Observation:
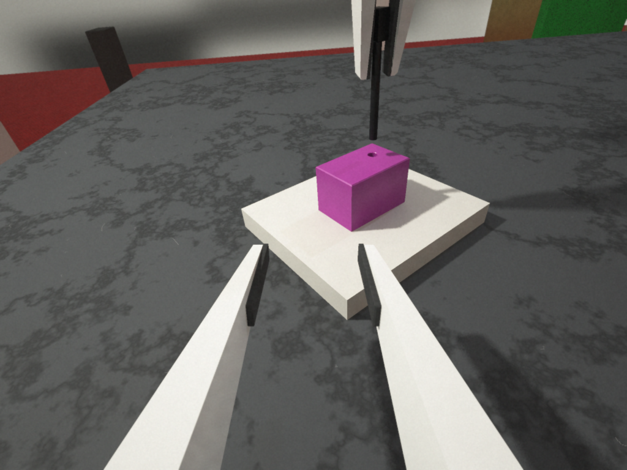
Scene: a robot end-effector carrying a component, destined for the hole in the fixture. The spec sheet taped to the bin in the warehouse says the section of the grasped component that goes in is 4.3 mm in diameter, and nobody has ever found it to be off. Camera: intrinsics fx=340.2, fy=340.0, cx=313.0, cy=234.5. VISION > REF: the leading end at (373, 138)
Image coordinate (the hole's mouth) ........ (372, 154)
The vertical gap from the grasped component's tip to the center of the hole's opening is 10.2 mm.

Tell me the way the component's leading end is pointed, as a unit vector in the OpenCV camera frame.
[0.07, 0.78, 0.62]
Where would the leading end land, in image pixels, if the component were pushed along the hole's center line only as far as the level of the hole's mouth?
(372, 156)
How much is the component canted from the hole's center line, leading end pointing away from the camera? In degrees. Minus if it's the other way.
0
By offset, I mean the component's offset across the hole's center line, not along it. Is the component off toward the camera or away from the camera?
toward the camera
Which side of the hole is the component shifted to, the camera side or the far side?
The camera side, 2.3 mm.
